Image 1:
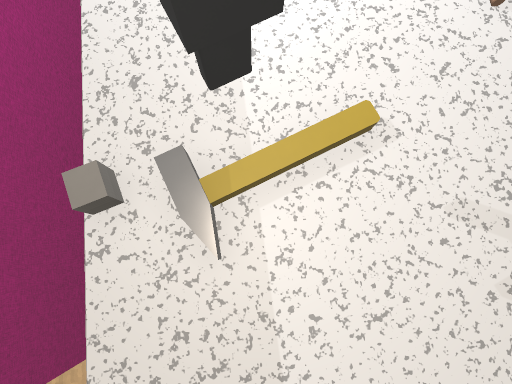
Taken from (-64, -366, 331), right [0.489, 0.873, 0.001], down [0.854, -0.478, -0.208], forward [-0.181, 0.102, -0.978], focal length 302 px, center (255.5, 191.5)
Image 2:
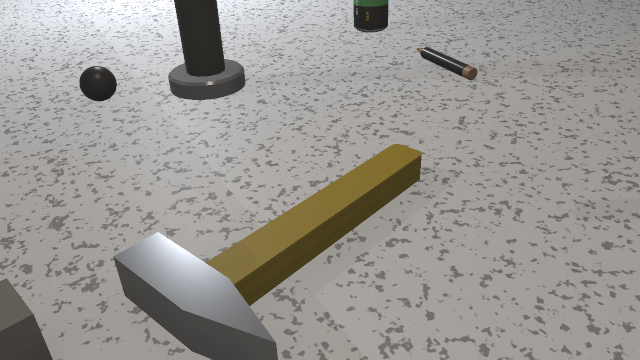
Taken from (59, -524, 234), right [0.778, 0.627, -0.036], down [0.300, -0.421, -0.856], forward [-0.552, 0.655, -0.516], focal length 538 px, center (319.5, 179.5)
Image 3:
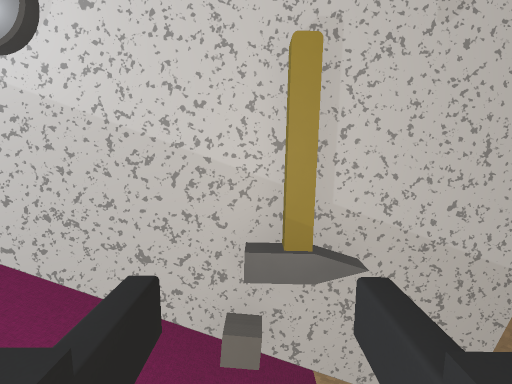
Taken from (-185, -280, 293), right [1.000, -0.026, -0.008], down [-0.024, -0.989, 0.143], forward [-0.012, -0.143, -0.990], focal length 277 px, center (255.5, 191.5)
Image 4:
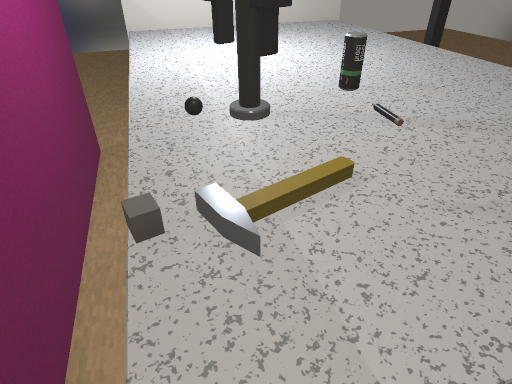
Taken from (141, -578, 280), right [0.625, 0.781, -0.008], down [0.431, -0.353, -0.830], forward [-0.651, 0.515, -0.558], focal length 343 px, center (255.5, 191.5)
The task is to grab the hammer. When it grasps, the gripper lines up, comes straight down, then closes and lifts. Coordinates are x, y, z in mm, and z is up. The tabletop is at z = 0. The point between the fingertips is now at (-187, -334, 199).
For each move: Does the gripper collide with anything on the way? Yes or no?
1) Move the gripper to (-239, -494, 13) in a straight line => Yes
